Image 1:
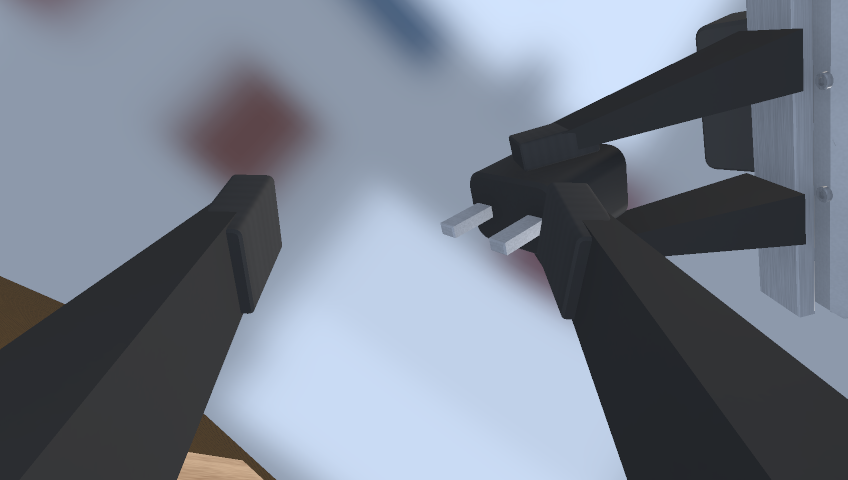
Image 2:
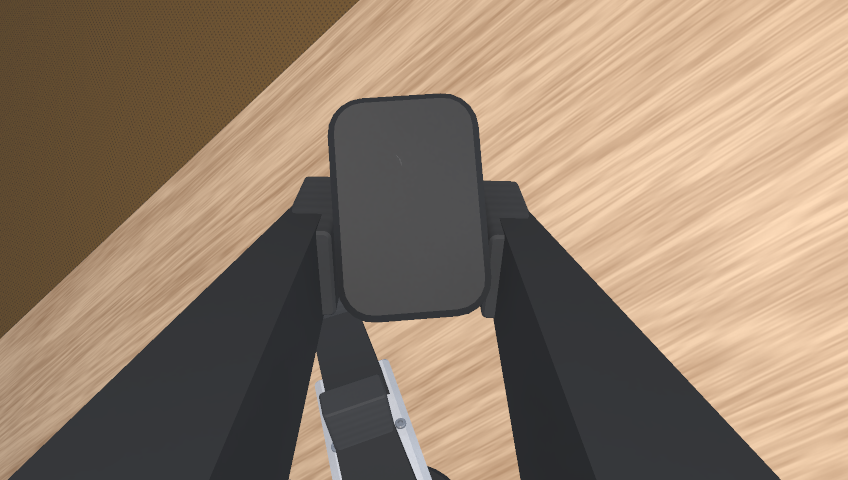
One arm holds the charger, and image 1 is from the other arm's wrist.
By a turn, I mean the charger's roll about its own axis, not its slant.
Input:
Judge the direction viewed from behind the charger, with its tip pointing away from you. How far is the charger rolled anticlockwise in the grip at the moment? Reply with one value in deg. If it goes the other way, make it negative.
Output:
5

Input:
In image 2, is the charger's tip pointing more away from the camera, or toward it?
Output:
Away
